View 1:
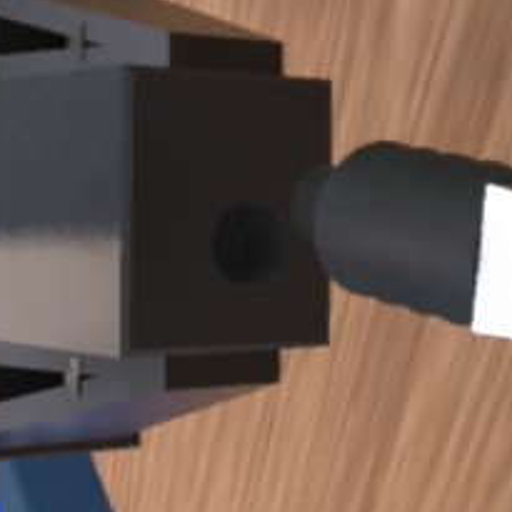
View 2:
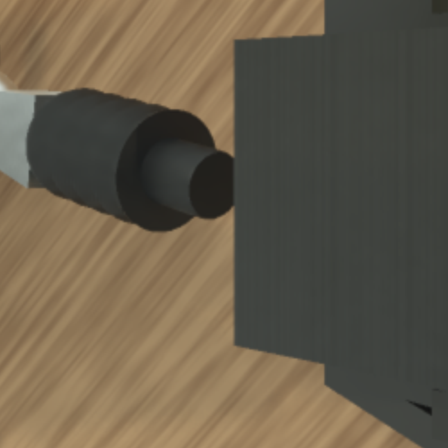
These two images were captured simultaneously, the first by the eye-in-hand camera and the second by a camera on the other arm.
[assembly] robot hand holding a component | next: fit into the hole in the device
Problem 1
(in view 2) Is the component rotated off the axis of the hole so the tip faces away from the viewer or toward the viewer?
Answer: toward
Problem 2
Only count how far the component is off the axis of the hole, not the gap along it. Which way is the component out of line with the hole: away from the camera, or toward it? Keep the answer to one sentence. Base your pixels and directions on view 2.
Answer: It is out of line toward the camera.
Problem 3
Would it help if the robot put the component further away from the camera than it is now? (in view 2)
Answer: Yes
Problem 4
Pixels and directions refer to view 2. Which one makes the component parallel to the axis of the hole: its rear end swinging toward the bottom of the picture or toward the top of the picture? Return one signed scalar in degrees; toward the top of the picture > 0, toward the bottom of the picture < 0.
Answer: -8
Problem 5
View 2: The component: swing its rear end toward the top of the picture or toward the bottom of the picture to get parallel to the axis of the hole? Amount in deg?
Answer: 8 degrees down
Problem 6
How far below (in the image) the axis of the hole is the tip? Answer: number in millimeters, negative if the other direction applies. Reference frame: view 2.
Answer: 4
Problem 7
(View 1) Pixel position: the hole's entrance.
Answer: [250, 243]
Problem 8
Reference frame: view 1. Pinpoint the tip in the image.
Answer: [324, 205]
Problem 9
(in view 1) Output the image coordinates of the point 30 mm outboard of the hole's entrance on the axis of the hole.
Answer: [411, 248]
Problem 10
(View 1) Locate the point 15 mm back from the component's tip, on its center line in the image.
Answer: [417, 228]
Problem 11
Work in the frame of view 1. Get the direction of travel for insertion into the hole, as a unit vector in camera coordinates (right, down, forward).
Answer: [-0.70, 0.00, 0.71]
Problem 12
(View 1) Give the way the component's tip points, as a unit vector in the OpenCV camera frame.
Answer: [-0.74, -0.14, 0.66]
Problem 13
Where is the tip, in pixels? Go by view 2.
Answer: [215, 185]
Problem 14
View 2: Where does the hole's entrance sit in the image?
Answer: [325, 154]
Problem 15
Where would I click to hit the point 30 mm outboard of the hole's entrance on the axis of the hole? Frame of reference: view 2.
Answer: [147, 147]
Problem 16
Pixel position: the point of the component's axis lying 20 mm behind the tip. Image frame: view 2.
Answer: [118, 155]
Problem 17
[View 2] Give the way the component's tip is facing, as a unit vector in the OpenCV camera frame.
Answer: [0.67, 0.14, -0.73]
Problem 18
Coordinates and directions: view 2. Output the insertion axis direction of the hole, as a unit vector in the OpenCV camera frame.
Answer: [0.72, 0.00, -0.70]
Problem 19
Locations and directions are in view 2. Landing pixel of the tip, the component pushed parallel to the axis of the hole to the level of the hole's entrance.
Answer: [319, 192]
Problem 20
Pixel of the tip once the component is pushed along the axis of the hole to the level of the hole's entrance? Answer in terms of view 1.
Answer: [241, 204]
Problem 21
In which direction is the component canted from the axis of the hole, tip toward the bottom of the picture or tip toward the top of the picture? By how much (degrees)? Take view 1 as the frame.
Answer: 8 degrees up
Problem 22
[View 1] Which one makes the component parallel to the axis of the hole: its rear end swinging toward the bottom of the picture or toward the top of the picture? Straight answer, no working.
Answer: up
